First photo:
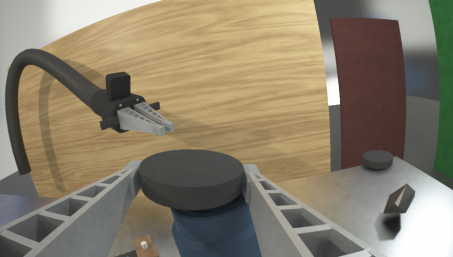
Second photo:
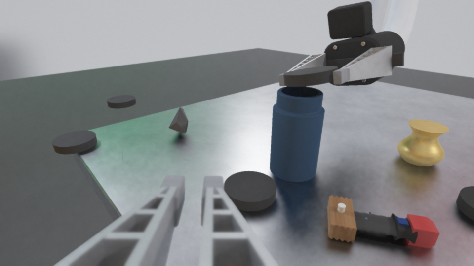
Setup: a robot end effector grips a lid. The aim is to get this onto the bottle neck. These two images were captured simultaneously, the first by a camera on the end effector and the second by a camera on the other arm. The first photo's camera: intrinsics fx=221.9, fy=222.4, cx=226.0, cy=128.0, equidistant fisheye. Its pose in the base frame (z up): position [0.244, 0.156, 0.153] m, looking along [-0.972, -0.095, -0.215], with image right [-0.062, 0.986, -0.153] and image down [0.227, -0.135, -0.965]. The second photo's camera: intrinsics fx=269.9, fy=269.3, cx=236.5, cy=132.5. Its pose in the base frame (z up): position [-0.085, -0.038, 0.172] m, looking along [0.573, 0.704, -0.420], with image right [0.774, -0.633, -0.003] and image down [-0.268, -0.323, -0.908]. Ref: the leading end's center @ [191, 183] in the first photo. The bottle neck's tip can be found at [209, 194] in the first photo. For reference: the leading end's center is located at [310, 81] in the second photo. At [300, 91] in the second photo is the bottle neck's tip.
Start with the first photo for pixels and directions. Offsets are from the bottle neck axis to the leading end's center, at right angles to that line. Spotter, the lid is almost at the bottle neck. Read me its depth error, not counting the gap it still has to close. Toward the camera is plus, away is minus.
+4.3 mm

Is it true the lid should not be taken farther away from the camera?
No

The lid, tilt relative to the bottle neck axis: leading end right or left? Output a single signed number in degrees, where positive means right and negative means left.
-12

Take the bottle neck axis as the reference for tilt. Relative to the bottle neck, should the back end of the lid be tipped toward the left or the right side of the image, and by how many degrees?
Toward the left side, 12 degrees

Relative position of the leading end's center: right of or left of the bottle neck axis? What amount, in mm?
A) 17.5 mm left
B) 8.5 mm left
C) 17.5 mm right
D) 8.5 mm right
B
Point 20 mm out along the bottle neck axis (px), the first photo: [203, 161]
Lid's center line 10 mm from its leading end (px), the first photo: [191, 165]
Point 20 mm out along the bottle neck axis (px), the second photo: [301, 72]
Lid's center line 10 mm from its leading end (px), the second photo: [309, 71]
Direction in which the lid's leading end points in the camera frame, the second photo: [0.16, 0.94, 0.29]
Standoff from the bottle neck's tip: 10.6 mm
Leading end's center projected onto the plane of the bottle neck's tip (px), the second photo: [309, 91]
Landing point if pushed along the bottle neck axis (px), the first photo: [195, 201]

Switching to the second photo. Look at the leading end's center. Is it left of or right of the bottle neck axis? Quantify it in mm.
Right, 9.4 mm
